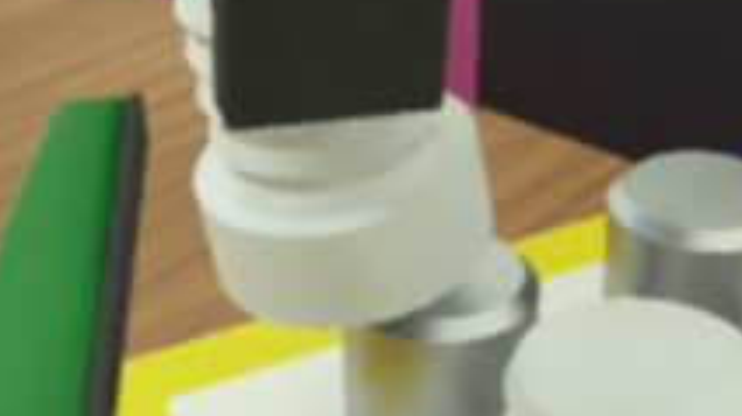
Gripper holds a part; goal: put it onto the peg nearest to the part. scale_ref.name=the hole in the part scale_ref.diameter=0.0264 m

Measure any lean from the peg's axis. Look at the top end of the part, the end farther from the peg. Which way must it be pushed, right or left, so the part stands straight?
Right
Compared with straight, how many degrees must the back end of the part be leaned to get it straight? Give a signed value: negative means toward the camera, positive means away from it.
+3°
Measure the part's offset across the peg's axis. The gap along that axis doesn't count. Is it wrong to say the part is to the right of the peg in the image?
Yes
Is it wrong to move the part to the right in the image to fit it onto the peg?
No
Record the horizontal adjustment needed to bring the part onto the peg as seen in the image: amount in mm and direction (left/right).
10 mm right
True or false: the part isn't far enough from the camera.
True
